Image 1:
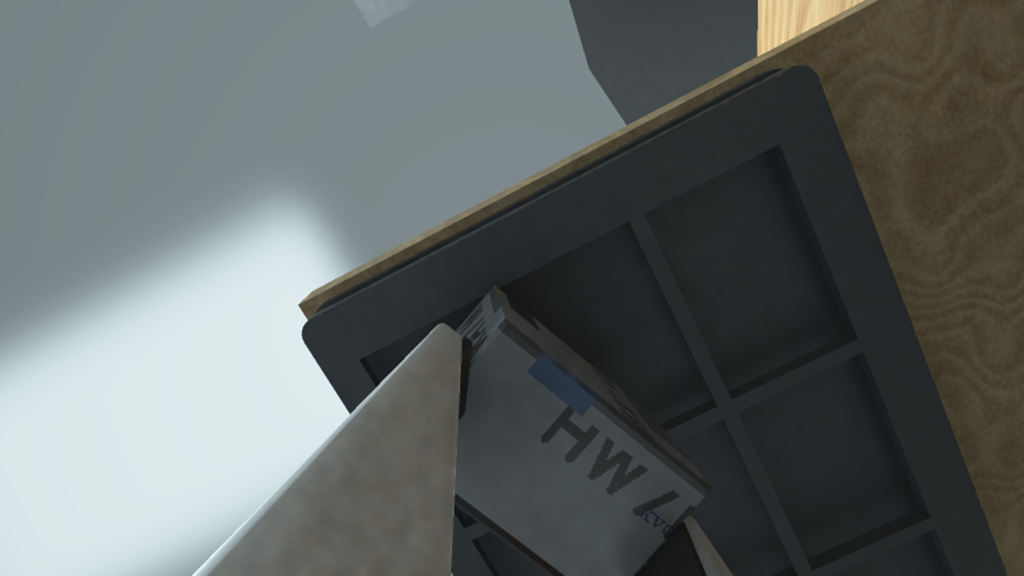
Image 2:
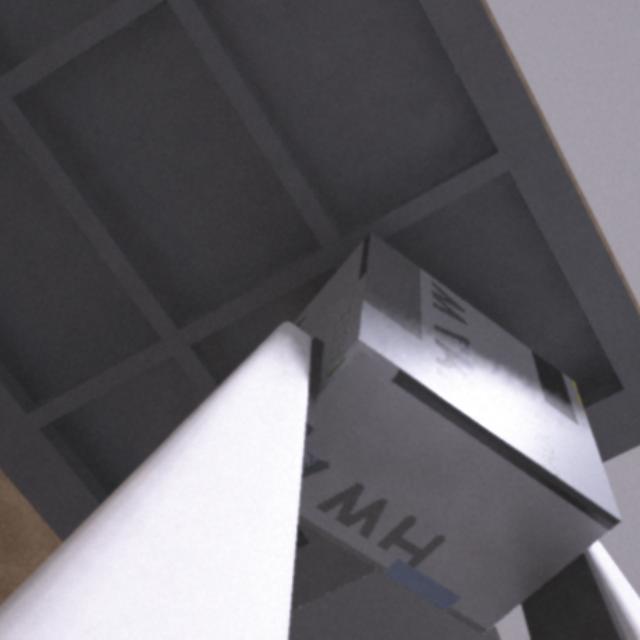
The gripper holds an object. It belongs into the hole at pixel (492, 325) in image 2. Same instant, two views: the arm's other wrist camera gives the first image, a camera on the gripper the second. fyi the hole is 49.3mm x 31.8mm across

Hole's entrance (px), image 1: [473, 417]
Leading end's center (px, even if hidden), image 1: [532, 402]
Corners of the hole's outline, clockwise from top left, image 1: [359, 359], [484, 295], [581, 472], [464, 528]
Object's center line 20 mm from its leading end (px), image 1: [543, 435]
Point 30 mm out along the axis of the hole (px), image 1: [470, 488]
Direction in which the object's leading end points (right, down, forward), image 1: [-0.08, -0.15, 0.99]
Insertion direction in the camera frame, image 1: [-0.04, -0.25, 0.97]
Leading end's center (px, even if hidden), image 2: [422, 363]
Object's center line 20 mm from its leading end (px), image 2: [424, 429]
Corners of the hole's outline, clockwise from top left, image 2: [351, 256], [508, 170], [624, 389], [478, 460]
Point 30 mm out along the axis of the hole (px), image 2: [519, 403]
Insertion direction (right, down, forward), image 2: [-0.01, -0.33, 0.94]
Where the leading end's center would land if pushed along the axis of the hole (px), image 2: [421, 354]
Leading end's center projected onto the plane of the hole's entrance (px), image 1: [531, 395]

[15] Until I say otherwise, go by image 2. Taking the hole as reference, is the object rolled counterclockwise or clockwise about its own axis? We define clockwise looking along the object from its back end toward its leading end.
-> Counterclockwise

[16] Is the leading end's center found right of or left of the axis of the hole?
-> Left

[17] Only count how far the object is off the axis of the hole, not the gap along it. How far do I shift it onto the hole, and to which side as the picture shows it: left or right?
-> 14.1 mm to the right

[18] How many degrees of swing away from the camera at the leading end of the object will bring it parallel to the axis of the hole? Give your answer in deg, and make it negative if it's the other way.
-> 5

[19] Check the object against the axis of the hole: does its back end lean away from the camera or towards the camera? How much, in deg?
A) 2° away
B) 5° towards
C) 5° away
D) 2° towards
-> C

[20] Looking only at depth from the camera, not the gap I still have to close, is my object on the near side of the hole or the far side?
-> It's on the far side.

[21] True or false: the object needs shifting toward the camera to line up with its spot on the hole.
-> True

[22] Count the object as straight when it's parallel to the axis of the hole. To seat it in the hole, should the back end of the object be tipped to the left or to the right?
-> right

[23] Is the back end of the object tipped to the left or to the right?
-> left

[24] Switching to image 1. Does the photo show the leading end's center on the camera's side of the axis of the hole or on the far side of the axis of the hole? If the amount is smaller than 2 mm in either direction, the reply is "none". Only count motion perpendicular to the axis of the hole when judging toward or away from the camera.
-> Camera's side

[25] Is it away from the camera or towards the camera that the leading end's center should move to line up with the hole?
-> Away
